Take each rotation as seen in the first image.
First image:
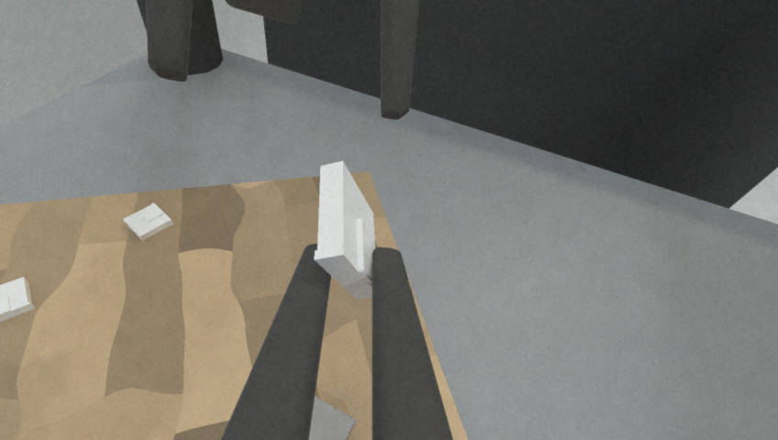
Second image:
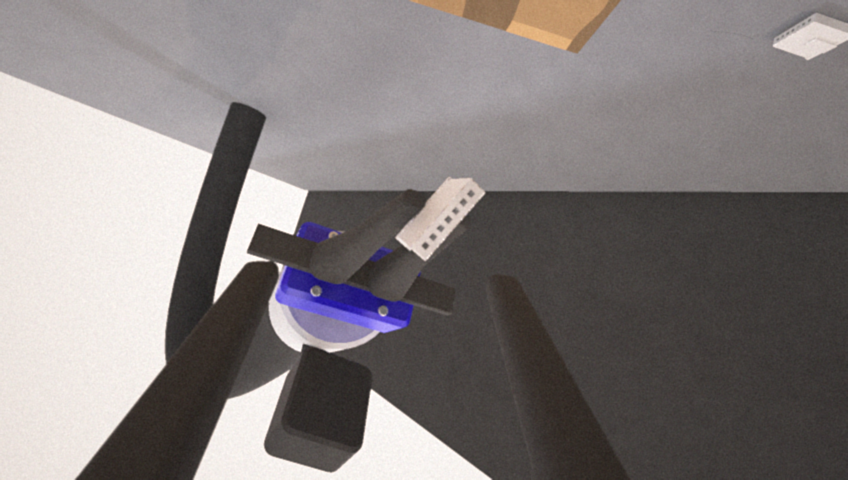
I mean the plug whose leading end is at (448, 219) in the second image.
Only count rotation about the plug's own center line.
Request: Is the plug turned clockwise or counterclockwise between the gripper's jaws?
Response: Counterclockwise
